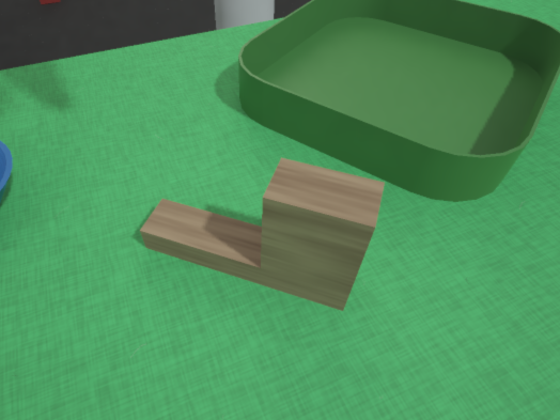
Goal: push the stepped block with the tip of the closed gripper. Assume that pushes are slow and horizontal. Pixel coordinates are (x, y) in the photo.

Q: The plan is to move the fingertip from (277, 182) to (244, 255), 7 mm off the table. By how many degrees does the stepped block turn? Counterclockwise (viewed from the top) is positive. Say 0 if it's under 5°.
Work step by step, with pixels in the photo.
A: In the photo, it goes mostly down.
The center of mass is at (282, 239). Projected to the push's height, it's at (280, 262).
The push's line passes left of the center of mass.
Pushing down, left of the center of mass, turns it counterclockwise.
Answer: 23
